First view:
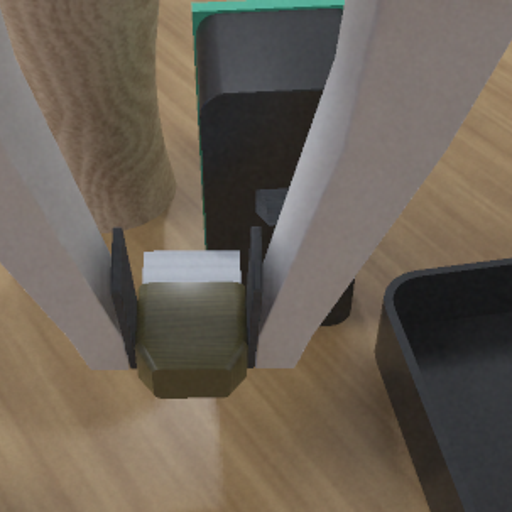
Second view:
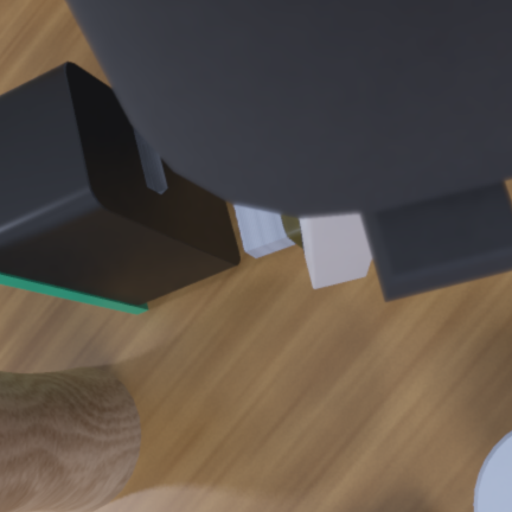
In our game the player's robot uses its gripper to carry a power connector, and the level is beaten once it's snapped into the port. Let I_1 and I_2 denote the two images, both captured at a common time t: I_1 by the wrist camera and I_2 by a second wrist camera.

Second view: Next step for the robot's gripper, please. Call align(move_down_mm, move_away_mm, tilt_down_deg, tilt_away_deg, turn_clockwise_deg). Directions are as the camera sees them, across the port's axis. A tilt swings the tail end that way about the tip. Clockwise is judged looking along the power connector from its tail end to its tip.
align(-24.4, 13.3, -3, -2, -2)
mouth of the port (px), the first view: (299, 206)
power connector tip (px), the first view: (192, 267)
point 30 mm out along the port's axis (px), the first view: (312, 288)
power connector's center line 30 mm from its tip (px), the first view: (191, 366)
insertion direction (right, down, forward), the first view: [-0.05, -0.78, 0.62]
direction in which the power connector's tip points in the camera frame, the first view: [-0.02, -0.81, 0.58]
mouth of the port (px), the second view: (150, 156)
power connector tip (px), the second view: (244, 217)
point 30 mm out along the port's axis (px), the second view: (246, 112)
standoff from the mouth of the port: 21.7 mm
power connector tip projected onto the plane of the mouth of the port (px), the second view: (171, 248)
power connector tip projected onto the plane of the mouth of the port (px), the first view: (190, 209)
